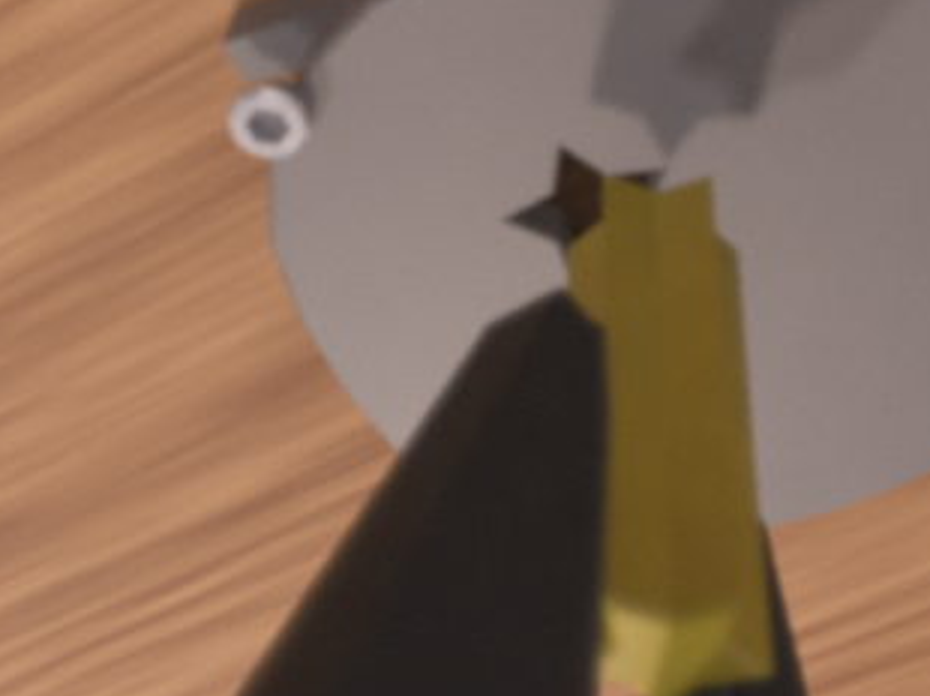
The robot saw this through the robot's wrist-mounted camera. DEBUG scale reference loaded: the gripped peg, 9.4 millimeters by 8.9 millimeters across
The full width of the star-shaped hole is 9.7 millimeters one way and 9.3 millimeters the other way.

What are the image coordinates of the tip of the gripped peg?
(654, 224)
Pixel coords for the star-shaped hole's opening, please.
(595, 216)
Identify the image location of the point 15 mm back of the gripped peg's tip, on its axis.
(661, 433)
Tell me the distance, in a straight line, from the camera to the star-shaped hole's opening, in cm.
11.6 cm
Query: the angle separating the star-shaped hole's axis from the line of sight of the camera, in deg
37
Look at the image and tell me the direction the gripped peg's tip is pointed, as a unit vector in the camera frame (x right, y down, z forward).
[-0.02, -0.62, 0.78]
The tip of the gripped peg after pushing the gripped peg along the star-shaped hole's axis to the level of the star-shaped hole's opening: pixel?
(655, 172)
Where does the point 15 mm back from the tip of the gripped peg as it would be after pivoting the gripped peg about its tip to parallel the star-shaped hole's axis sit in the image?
(649, 411)
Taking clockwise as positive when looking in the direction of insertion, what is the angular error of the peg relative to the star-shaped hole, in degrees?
-12°
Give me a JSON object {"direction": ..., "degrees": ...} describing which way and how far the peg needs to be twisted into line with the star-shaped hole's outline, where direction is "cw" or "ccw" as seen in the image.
{"direction": "cw", "degrees": 12}
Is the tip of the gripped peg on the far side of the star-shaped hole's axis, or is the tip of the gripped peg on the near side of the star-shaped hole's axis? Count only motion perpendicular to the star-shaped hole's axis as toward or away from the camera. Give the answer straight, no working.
Near side
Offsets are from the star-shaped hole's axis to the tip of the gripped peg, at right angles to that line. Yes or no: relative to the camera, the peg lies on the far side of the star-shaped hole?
No
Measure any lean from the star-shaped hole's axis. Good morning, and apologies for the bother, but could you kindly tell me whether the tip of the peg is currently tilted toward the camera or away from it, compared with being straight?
Toward
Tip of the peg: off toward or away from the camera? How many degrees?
Toward, 6°
